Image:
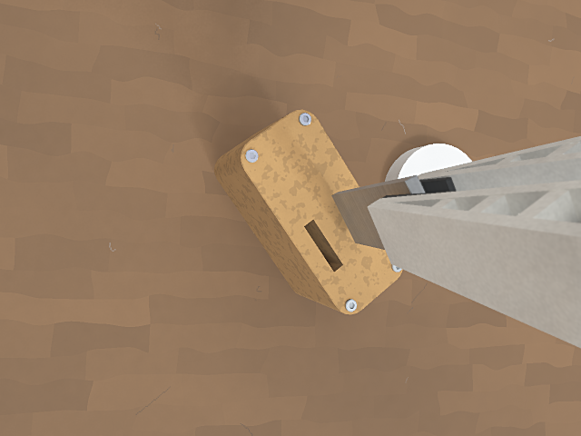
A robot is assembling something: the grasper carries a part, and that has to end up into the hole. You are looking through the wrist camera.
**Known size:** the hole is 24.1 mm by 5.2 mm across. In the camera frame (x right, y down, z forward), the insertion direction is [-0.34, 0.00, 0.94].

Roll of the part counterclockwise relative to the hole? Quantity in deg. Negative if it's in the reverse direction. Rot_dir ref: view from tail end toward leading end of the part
-8

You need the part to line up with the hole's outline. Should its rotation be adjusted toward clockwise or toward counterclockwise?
It should be adjusted toward counterclockwise.

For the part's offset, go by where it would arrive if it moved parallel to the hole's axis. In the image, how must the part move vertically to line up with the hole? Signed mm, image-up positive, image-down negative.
-13 mm

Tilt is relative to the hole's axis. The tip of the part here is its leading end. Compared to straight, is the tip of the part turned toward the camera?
No

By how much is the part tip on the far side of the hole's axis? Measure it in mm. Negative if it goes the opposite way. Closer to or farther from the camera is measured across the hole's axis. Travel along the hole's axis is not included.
+6

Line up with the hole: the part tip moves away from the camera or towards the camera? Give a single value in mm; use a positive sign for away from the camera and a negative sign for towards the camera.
-6
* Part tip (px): (346, 217)
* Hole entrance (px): (323, 245)
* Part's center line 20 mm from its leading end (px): (359, 217)
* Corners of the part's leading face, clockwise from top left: (331, 195), (338, 191), (362, 239), (355, 243)
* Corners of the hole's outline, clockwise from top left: (303, 226), (313, 219), (343, 264), (334, 272)
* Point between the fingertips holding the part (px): (406, 217)
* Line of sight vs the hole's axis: 24 degrees
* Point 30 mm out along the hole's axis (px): (356, 250)
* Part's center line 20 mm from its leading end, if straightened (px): (370, 217)
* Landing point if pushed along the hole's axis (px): (338, 217)
